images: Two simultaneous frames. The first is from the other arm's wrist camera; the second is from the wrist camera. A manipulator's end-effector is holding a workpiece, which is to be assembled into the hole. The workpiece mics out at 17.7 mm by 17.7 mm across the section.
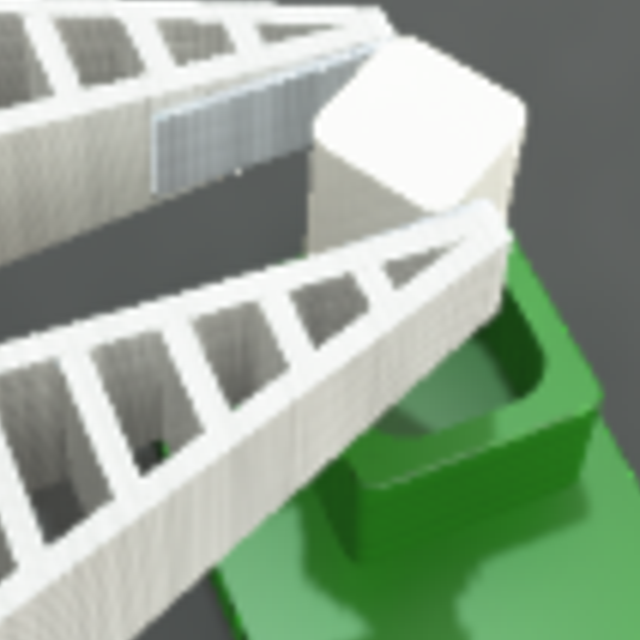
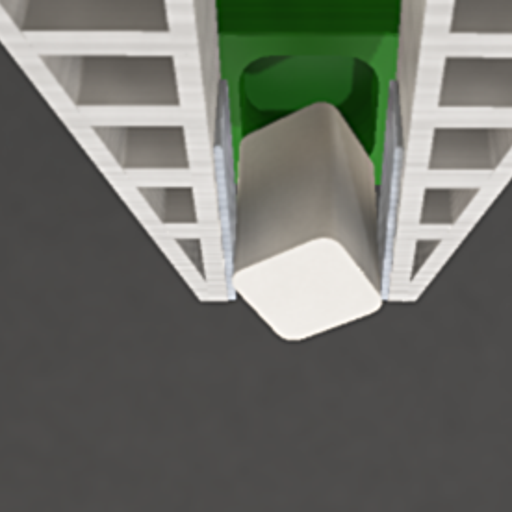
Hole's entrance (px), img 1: (428, 335)
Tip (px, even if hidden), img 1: (399, 272)
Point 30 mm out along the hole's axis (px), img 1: (450, 196)
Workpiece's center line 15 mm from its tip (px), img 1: (409, 199)
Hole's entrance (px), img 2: (308, 115)
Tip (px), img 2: (307, 158)
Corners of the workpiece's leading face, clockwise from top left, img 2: (232, 142), (328, 96), (379, 173), (289, 212)
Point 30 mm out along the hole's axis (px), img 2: (309, 235)
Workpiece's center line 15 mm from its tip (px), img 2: (307, 222)
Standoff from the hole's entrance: 17.8 mm
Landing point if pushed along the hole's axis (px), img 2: (307, 89)
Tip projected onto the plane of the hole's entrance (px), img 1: (389, 351)

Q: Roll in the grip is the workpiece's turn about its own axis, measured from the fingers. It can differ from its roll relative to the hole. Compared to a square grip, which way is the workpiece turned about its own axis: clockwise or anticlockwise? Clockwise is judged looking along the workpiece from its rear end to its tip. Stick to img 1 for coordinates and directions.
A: Anticlockwise

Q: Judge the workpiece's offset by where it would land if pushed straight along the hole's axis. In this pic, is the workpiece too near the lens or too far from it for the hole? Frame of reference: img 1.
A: Too near

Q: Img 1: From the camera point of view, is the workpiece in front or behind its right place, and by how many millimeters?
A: In front, 3.2 mm

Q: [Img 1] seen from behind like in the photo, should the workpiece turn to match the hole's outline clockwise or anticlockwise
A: clockwise

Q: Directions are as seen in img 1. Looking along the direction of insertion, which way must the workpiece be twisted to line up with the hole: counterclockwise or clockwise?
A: clockwise

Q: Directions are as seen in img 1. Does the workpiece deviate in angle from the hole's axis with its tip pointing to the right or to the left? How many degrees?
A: 0 deg

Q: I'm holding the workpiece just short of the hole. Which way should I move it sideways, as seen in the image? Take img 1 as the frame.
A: Right.

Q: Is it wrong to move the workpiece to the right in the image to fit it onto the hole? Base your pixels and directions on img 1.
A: No

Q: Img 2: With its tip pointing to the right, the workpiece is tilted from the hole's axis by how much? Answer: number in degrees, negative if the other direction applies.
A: 0
